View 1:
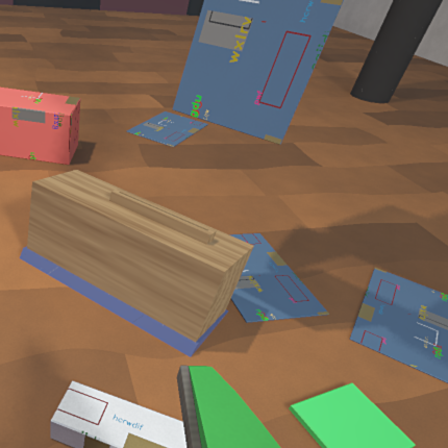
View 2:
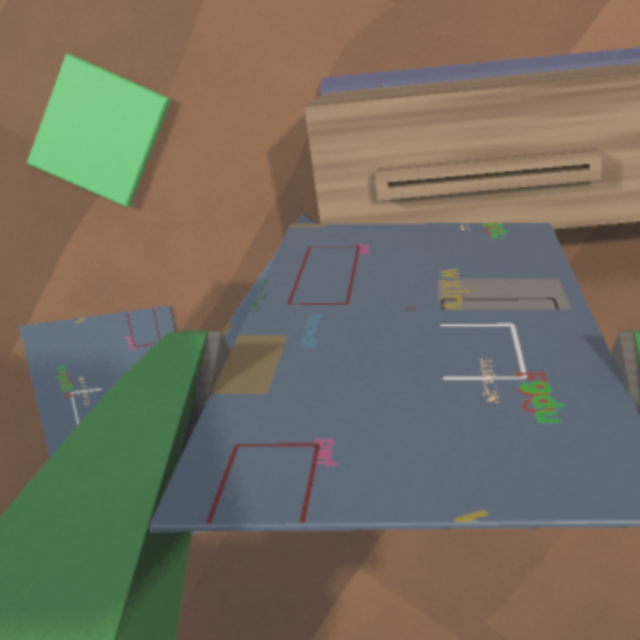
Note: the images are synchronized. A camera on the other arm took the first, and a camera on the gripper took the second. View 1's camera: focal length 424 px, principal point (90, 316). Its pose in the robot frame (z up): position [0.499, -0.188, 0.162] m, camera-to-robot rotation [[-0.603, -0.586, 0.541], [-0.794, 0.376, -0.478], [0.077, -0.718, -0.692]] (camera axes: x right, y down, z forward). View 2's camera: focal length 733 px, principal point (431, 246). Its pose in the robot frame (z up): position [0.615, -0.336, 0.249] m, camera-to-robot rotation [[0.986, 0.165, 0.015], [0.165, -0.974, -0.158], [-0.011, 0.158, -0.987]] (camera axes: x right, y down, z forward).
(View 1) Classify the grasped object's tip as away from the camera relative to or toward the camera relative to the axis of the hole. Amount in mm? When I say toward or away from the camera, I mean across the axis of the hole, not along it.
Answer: Toward, 7.1 mm
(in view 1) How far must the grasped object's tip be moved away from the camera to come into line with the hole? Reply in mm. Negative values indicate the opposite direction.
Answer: 7.1
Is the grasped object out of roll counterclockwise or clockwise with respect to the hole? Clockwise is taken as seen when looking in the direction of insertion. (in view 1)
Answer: Clockwise
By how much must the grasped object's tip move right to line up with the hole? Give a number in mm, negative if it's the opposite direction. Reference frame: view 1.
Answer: -16.2
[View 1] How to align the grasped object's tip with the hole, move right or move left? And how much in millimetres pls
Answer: Left, 16.2 mm
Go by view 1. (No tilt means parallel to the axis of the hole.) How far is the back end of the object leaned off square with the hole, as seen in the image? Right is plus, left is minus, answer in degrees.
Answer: 2°
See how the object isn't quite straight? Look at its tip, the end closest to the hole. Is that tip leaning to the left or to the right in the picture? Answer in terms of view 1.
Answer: Left
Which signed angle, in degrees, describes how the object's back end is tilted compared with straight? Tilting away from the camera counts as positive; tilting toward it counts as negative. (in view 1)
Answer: +5°
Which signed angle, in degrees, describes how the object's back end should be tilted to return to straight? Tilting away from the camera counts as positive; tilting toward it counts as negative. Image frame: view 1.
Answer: -5°
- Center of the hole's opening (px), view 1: (161, 210)
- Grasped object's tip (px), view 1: (222, 126)
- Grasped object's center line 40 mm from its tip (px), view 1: (261, 18)
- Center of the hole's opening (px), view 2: (488, 176)
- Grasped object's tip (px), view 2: (420, 224)
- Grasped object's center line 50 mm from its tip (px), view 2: (420, 345)
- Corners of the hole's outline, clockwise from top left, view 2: (389, 182), (587, 163), (587, 170), (390, 188)
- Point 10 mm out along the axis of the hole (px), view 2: (491, 183)
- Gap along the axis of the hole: 47.1 mm
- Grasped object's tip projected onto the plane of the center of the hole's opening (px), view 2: (422, 179)
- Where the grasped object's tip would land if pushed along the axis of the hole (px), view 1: (190, 223)
